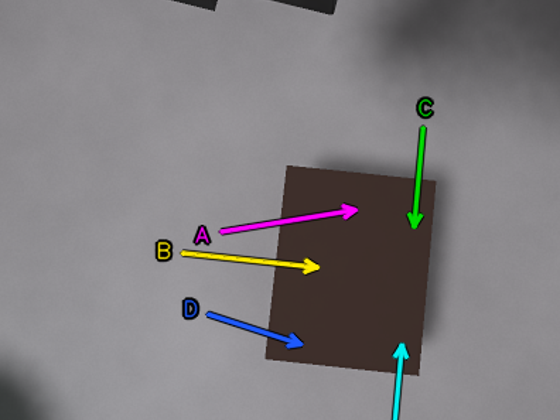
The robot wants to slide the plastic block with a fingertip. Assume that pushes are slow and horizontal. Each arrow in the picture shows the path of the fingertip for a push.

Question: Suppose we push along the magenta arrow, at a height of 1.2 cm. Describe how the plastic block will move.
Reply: It slides, and turns clockwise by about 40° (seen from above).
